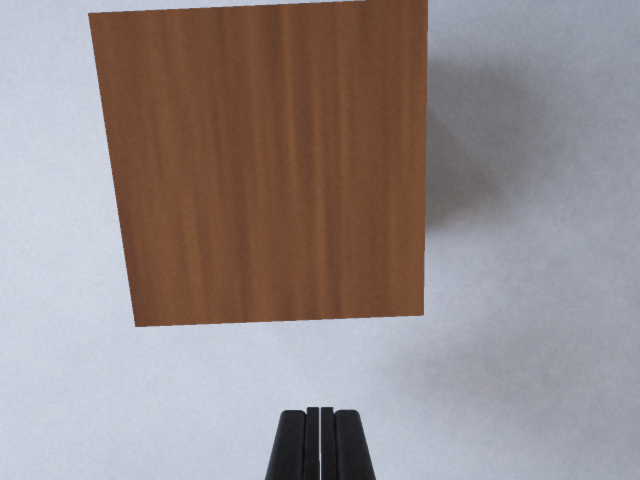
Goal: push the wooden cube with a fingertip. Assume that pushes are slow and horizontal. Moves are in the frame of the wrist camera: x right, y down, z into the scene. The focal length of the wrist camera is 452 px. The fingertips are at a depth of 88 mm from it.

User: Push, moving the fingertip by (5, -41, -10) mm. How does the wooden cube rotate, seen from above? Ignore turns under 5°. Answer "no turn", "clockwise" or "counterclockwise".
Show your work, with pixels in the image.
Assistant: The push goes from (320, 446) to (347, 233).
In the image, it goes mostly up.
The center of mass is at (281, 164). Projected to the push's height, it's at (278, 167).
The push's line passes right of the center of mass.
Pushing up, right of the center of mass, turns it counterclockwise.
Answer: counterclockwise
